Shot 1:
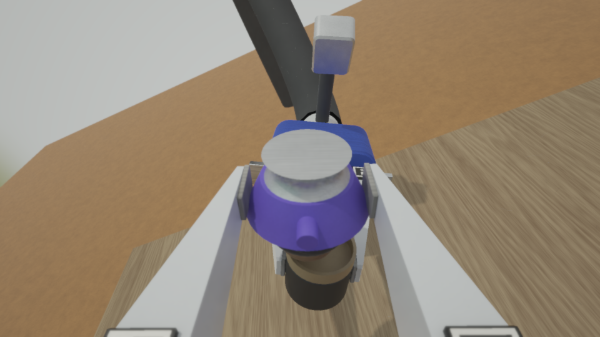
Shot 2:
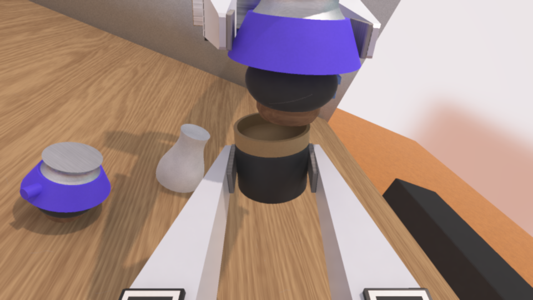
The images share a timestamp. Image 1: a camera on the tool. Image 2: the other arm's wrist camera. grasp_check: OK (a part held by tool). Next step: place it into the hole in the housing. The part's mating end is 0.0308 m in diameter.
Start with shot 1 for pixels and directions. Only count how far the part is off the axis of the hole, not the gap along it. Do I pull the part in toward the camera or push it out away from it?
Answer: Push it out away from the camera, 2 mm.

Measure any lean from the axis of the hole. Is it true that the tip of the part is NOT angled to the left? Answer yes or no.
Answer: yes

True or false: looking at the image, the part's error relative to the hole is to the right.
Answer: False
